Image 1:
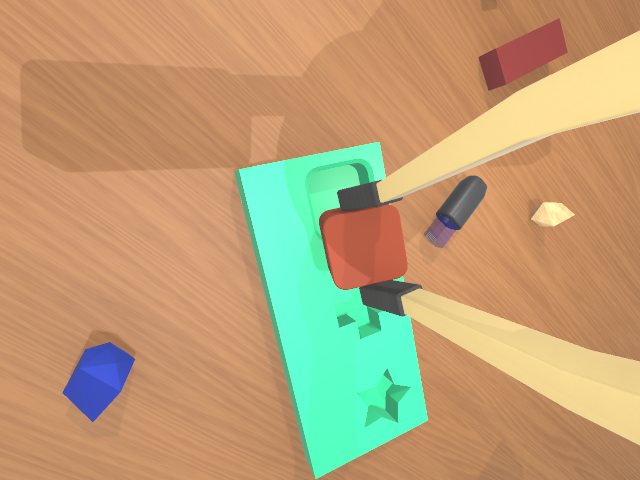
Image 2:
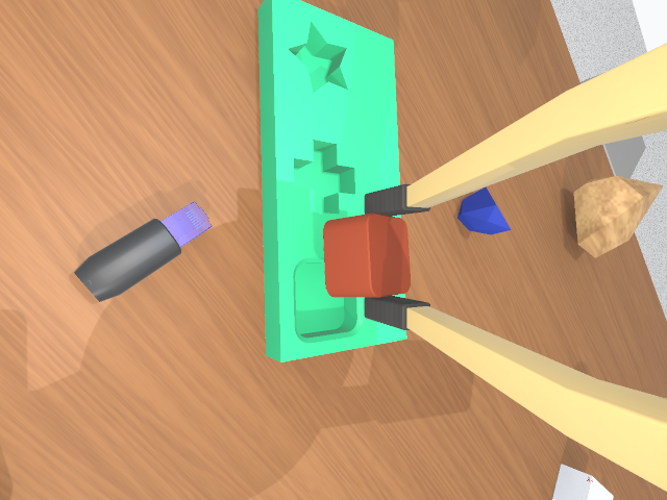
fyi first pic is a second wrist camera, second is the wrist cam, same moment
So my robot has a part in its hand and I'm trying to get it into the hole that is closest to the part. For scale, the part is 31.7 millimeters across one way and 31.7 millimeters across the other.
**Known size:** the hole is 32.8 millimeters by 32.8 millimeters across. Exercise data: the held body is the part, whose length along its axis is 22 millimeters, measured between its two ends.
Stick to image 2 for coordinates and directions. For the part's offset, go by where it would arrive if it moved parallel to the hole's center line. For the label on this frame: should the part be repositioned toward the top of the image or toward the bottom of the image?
Bottom
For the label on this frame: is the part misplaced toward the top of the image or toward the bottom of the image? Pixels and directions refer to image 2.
Top
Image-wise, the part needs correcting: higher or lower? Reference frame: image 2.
Lower
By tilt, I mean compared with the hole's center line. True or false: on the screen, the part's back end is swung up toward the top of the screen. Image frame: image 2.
True
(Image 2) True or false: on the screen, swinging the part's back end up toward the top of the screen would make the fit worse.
True
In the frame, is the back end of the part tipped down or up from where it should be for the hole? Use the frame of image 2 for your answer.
up
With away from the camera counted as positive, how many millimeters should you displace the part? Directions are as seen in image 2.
-2 mm
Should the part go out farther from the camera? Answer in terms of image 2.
No
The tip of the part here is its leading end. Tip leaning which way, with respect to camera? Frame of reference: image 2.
Toward the camera.
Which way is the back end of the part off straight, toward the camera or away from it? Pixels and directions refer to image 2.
Away from the camera, by 17.3°.
